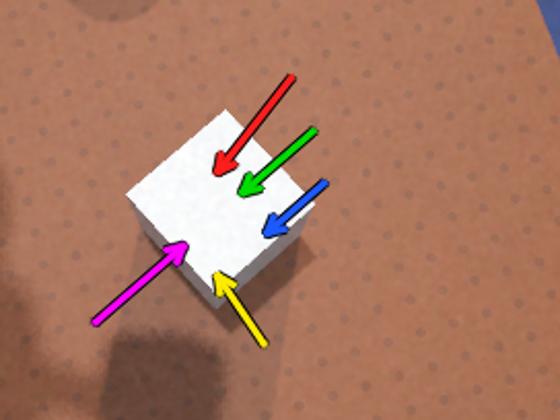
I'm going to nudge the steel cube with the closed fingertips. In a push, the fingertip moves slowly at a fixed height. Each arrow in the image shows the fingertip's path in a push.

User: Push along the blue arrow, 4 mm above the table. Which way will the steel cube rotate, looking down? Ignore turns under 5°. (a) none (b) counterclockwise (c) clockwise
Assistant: c
